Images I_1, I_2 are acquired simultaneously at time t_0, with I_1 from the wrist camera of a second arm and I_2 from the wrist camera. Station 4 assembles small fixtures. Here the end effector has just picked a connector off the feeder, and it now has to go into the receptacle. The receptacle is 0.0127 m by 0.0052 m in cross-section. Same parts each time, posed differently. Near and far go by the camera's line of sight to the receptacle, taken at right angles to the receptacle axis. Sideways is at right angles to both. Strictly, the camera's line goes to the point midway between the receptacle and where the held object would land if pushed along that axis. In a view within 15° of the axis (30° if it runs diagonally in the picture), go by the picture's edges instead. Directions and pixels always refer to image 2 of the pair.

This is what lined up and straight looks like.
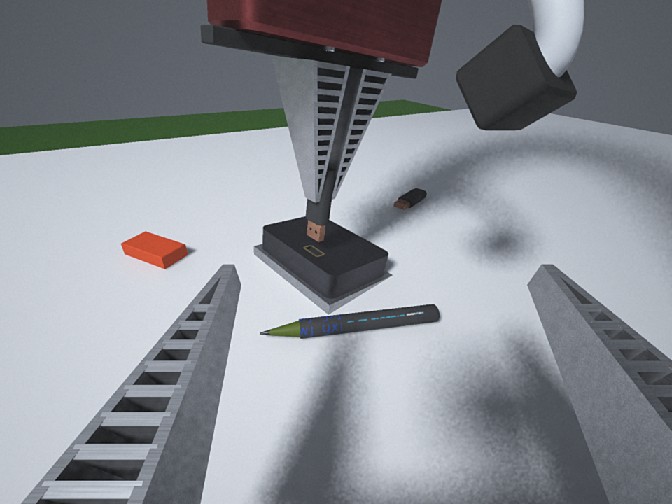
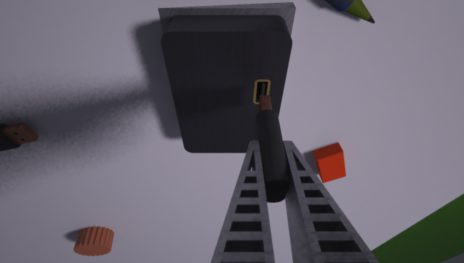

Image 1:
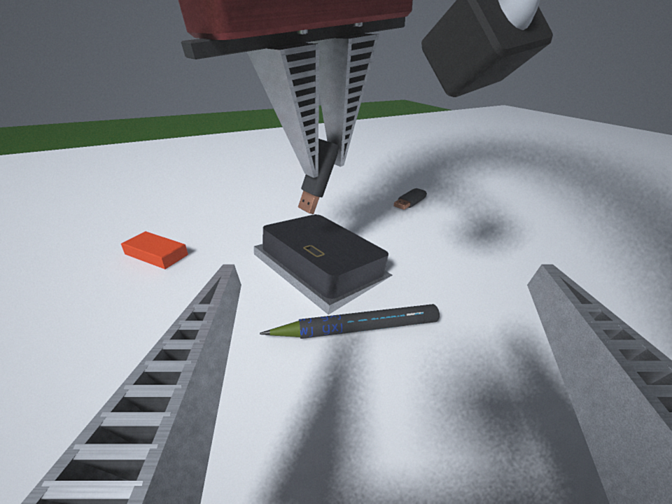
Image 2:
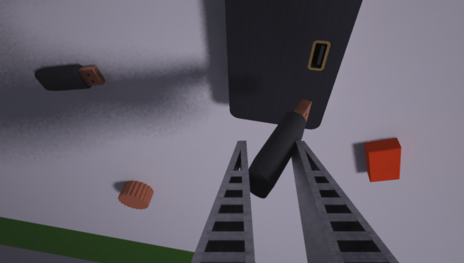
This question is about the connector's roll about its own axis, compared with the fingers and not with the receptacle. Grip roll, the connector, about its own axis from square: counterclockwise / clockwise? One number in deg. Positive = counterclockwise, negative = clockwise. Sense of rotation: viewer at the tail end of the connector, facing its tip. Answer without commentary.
2

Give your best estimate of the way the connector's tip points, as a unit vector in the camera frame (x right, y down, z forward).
[0.54, -0.63, 0.56]

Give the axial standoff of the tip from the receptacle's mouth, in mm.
22.0 mm

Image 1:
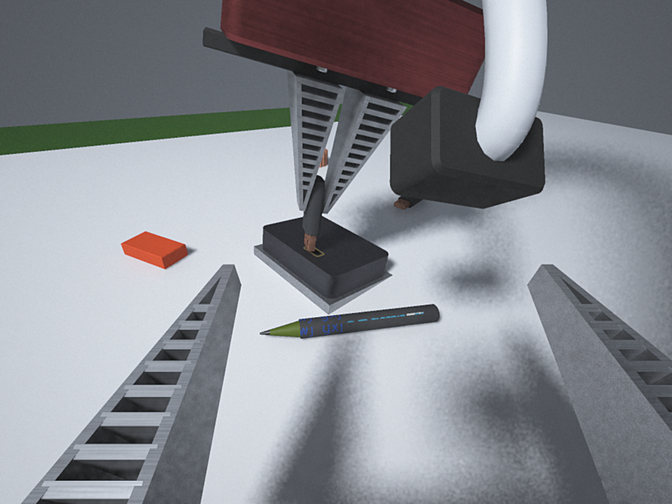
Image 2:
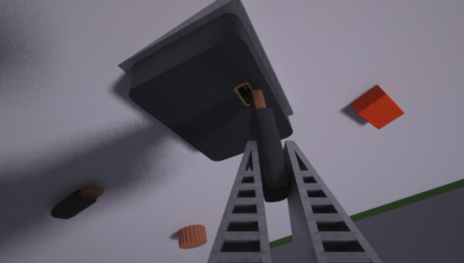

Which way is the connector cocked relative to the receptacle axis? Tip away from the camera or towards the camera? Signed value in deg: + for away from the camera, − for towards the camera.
0

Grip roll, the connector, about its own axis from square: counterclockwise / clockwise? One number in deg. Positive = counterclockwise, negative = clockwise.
-1

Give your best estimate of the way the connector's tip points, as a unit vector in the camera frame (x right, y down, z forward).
[-0.12, -0.81, 0.57]

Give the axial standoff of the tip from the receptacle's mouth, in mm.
2.9 mm

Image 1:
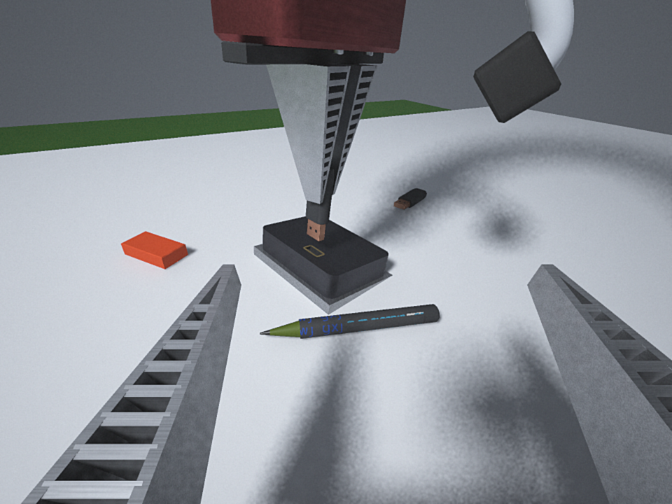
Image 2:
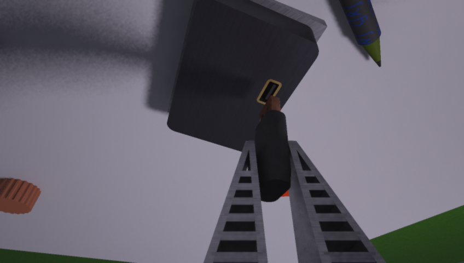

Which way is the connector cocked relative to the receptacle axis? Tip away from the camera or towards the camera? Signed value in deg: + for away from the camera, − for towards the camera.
0

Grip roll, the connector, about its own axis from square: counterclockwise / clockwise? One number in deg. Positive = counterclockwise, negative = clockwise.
-20

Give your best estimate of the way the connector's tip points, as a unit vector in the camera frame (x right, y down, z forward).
[0.08, -0.71, 0.69]

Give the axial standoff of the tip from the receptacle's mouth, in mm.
10.1 mm

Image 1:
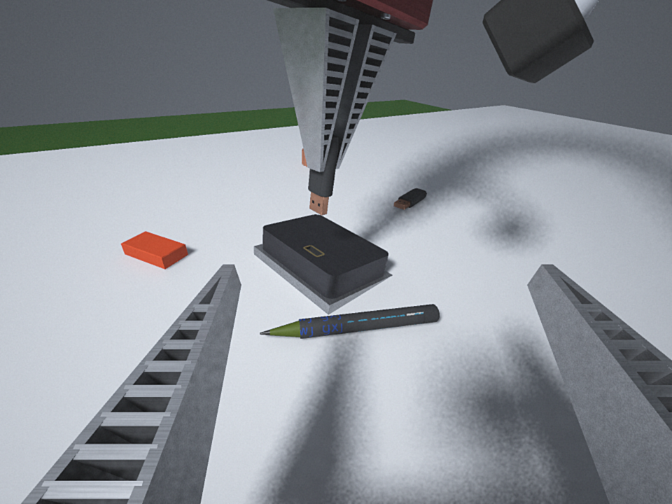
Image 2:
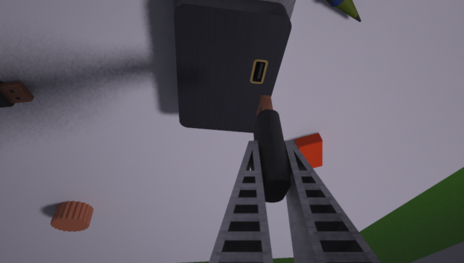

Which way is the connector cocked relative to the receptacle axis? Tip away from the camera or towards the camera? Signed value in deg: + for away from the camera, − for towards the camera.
0

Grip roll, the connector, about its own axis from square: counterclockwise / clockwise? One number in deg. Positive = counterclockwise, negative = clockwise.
-7

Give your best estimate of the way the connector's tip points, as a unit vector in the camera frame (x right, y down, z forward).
[0.00, -0.72, 0.69]

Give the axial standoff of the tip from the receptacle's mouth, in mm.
27.5 mm

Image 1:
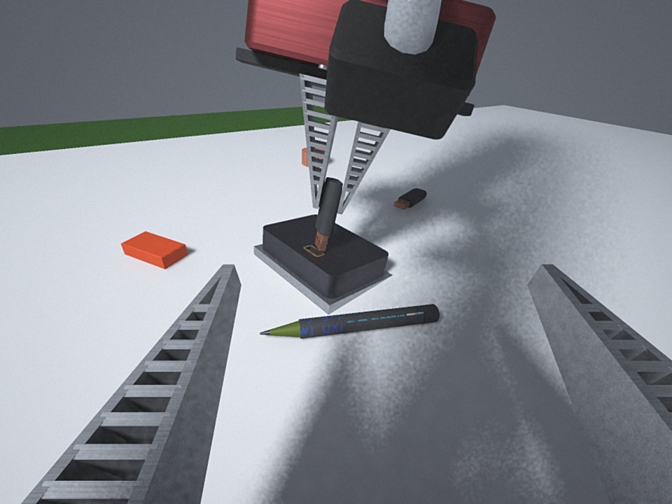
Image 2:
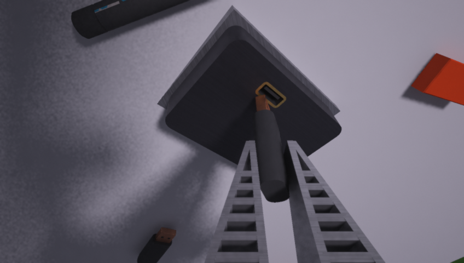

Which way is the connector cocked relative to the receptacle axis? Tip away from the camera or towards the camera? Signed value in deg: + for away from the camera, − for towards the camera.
-4

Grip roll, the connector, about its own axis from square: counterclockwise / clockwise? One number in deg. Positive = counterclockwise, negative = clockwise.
20

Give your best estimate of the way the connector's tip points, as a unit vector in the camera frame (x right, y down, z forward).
[0.00, -0.73, 0.69]

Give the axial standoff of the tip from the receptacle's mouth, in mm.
0.7 mm
